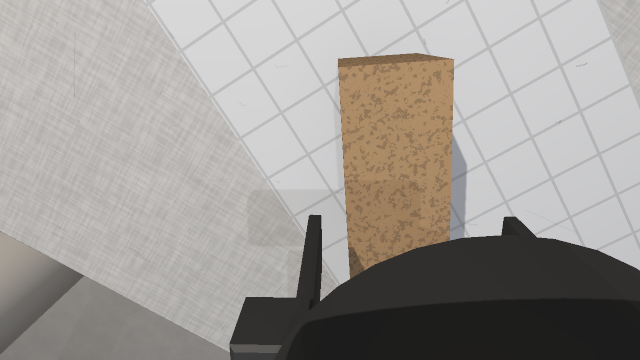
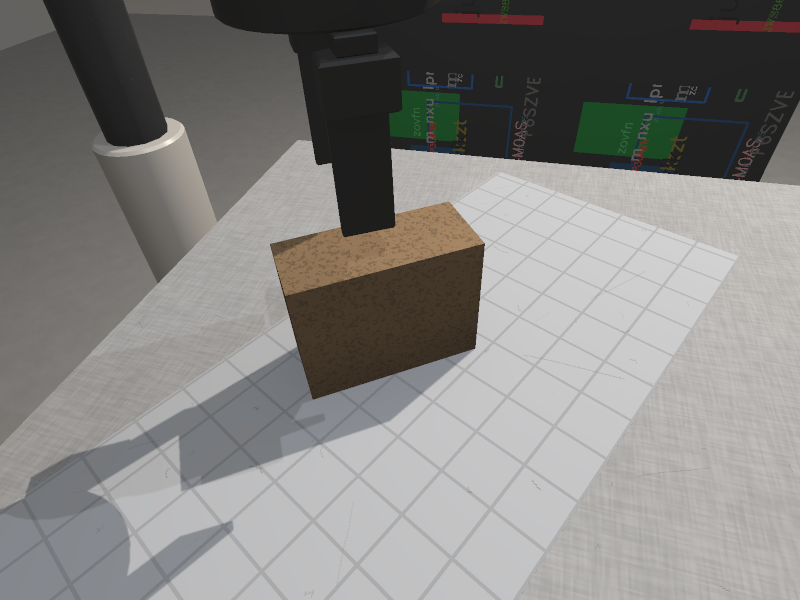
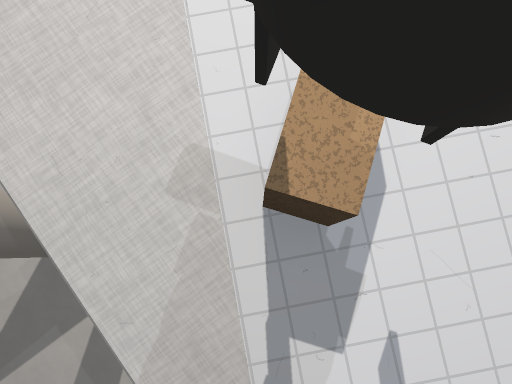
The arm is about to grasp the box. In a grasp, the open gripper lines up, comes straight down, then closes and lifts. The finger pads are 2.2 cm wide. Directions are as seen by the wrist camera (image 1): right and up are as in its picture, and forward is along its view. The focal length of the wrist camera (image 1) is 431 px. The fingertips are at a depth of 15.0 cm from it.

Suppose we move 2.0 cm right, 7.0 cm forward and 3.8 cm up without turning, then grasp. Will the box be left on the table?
Yes

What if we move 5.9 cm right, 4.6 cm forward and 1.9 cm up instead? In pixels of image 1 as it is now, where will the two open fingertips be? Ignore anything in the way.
(450, 187) and (587, 188)

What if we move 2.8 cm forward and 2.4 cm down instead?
(321, 290) and (470, 292)
